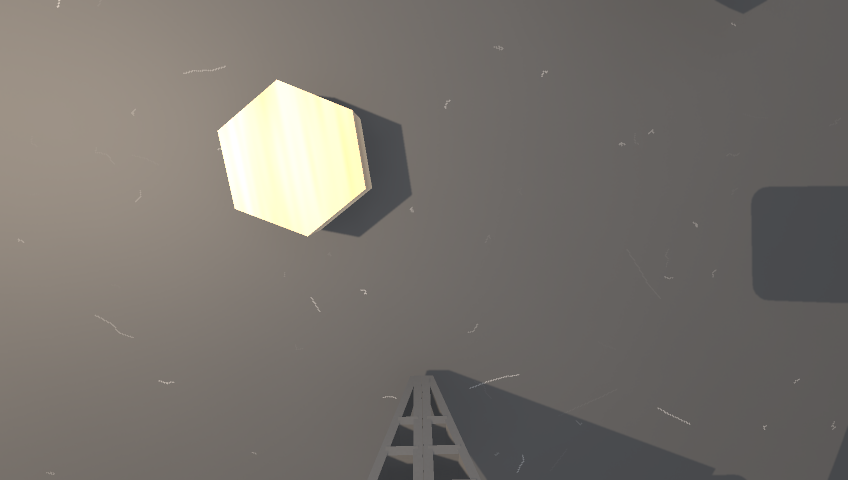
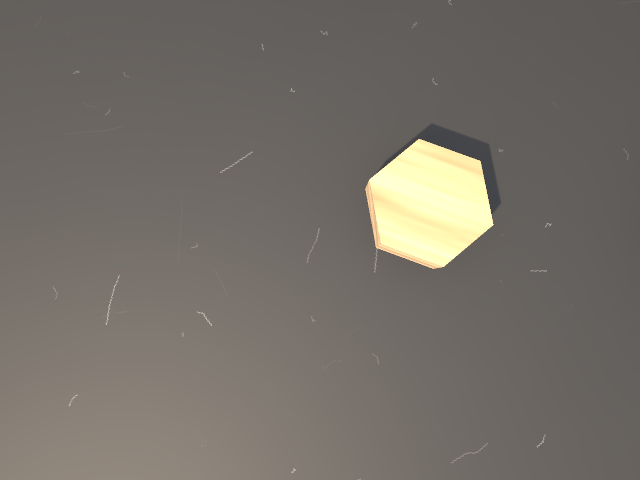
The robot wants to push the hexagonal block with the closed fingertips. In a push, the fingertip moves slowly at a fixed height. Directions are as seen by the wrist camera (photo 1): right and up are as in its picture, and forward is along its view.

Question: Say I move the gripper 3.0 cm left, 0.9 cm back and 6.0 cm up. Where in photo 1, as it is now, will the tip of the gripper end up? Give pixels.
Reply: (325, 203)

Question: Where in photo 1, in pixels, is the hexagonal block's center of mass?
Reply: (300, 161)

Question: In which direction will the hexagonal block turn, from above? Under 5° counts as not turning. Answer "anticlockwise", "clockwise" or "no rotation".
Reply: no rotation

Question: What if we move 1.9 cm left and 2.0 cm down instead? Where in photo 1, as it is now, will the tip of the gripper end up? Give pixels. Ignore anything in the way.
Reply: (366, 440)

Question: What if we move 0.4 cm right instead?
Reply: (433, 382)
